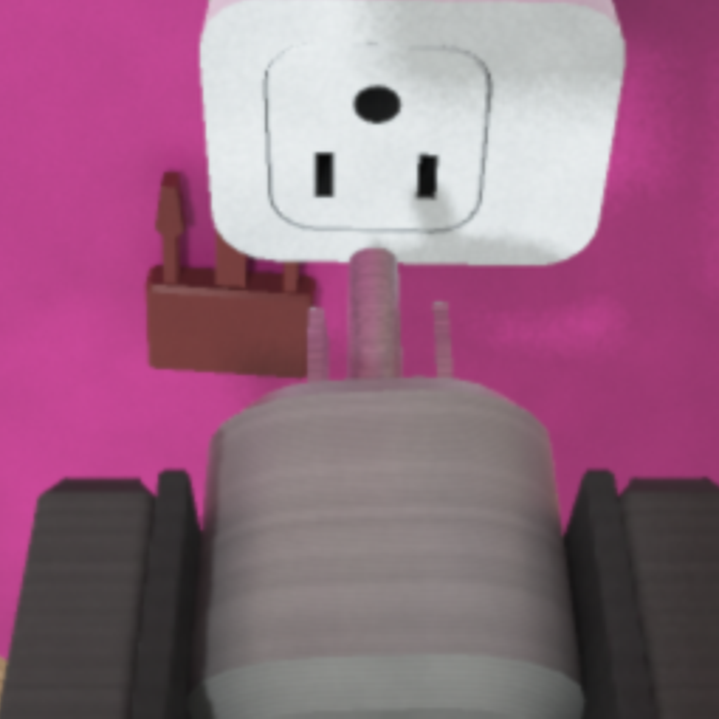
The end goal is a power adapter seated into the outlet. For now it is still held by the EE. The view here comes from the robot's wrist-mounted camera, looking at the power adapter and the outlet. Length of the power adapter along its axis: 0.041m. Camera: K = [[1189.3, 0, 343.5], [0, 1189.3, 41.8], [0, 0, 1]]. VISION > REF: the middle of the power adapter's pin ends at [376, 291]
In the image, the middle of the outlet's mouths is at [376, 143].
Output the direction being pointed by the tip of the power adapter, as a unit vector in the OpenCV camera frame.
[0.00, -0.71, 0.71]
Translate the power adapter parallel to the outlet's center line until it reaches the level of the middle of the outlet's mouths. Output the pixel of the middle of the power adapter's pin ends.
[377, 127]
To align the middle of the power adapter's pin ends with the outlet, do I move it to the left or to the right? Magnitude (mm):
0 mm
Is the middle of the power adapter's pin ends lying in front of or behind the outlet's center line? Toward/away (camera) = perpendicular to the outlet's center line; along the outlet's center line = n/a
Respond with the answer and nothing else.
In front
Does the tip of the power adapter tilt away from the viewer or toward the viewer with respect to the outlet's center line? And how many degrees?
11 degrees toward
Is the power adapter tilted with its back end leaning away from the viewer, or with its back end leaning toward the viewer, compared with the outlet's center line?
Away
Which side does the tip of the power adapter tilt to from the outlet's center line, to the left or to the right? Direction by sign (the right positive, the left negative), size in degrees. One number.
-1
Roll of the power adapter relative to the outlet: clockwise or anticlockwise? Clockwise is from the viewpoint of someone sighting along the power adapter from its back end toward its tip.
Anticlockwise
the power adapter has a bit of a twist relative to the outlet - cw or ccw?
ccw
